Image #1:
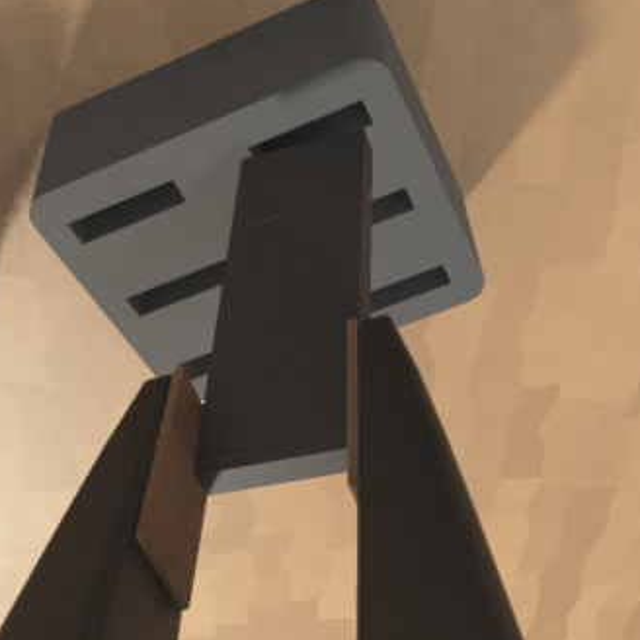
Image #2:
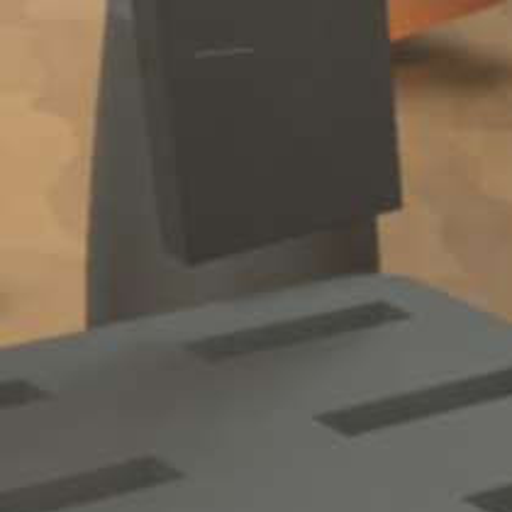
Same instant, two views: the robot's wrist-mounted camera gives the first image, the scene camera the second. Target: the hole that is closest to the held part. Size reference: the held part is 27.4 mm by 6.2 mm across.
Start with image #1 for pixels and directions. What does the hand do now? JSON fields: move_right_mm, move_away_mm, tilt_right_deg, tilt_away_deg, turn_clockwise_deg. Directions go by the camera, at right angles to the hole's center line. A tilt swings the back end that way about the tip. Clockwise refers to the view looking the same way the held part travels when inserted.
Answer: {"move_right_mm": 1.1, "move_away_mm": 2.5, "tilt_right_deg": 6, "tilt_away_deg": -3, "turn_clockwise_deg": -6}
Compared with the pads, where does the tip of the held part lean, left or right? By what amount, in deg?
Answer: 5° right
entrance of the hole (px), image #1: [310, 136]
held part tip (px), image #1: [307, 154]
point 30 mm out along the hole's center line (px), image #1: [317, 216]
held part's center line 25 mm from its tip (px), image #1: [300, 231]
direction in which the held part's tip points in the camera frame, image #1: [0.03, -0.71, 0.70]
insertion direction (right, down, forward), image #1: [-0.07, -0.67, 0.74]
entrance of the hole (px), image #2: [299, 330]
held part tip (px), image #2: [284, 229]
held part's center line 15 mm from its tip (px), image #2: [271, 102]
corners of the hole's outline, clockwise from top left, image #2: [177, 344], [382, 300], [416, 316], [211, 362]
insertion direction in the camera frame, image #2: [-0.07, 0.90, 0.42]
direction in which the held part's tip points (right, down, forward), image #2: [0.00, 0.86, 0.50]
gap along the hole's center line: 11.2 mm
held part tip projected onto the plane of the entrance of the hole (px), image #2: [285, 323]
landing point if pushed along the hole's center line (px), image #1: [304, 126]
